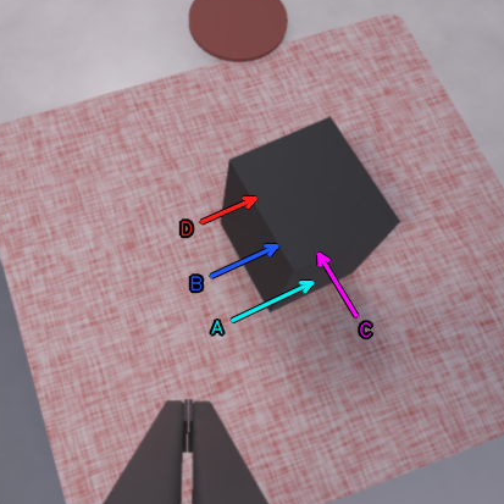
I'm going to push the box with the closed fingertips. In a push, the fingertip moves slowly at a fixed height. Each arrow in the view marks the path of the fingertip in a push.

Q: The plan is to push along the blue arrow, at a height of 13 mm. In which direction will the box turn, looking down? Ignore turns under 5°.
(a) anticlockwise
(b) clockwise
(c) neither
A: c
